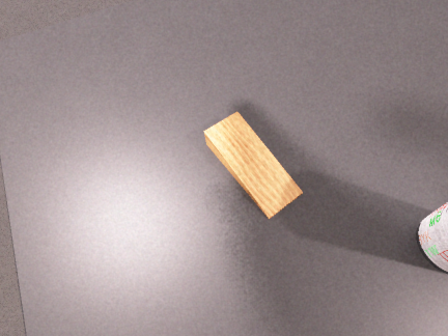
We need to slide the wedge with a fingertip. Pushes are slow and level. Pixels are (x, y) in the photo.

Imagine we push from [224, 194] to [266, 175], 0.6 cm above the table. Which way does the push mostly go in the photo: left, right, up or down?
right

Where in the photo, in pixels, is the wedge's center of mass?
[243, 154]

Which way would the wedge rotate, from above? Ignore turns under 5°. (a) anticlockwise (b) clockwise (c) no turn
a
